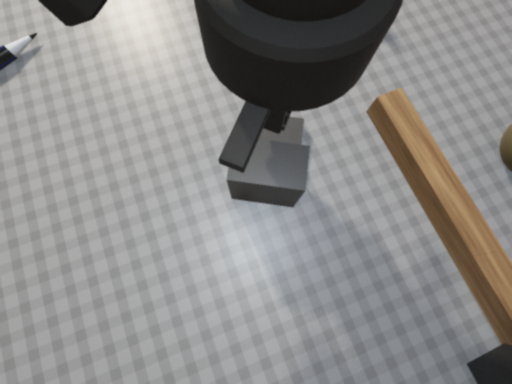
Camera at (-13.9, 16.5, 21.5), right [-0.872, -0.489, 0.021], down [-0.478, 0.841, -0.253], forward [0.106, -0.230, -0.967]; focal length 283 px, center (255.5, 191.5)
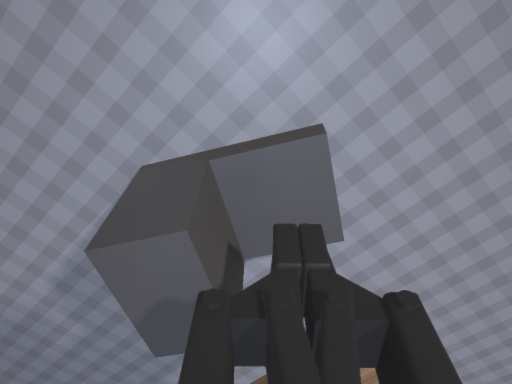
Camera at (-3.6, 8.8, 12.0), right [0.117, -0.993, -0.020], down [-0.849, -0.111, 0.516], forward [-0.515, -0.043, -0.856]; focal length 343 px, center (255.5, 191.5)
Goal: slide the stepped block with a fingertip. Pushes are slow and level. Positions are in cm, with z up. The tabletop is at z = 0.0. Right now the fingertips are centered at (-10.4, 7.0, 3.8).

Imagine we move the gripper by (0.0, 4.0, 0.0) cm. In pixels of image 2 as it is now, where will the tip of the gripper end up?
(165, 236)

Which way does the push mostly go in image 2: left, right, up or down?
left

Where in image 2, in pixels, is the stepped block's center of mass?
(207, 235)

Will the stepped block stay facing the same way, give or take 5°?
No.
